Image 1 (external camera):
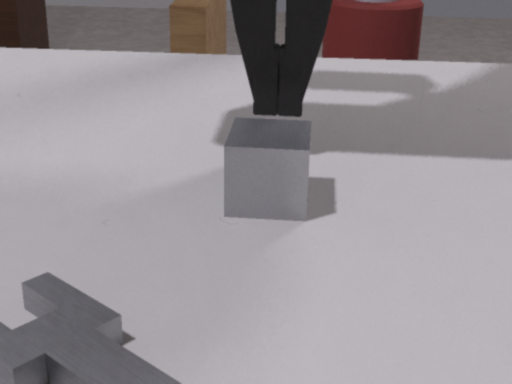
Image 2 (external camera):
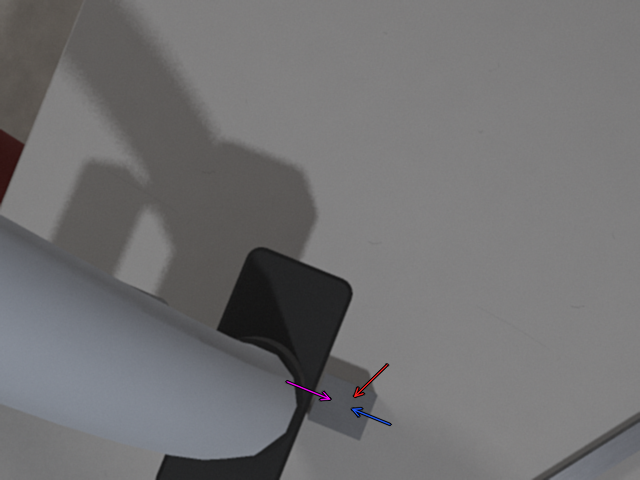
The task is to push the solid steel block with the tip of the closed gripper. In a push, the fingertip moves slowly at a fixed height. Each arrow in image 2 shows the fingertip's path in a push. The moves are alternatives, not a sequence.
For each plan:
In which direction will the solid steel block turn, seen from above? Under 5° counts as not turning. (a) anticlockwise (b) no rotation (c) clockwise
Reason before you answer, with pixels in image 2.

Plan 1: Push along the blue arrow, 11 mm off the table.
Center of mass: (342, 405)
Path: (390, 424) to (352, 409)
The line of the push goes through the center of mass.
That leaves almost no lever to turn it.
Answer: b

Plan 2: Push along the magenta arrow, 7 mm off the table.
Center of mass: (342, 405)
Path: (286, 381) to (329, 398)
The line of the push goes through the center of mass.
That leaves almost no lever to turn it.
Answer: b
